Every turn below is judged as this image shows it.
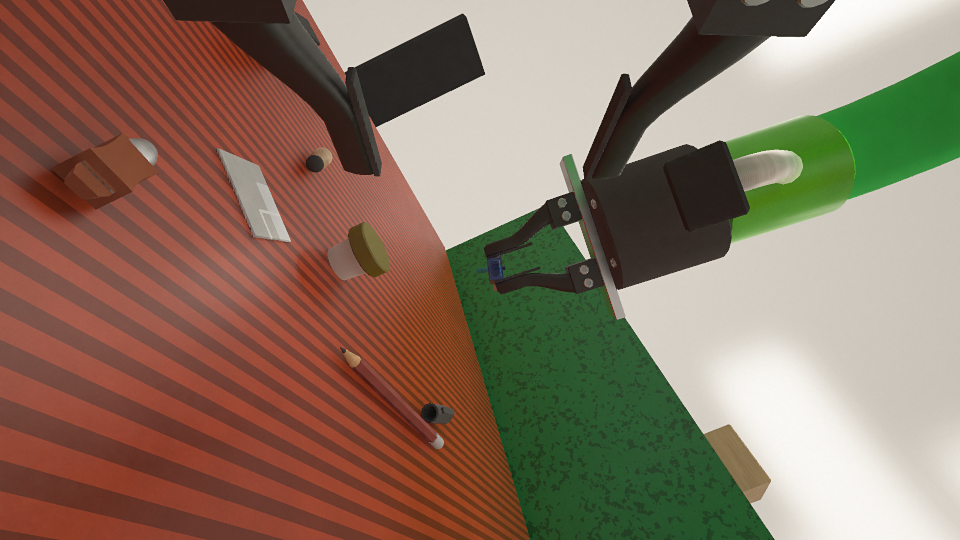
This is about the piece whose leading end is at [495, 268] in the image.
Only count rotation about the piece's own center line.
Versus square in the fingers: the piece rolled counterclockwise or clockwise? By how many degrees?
12 degrees clockwise
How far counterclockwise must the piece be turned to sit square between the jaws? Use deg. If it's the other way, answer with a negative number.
12
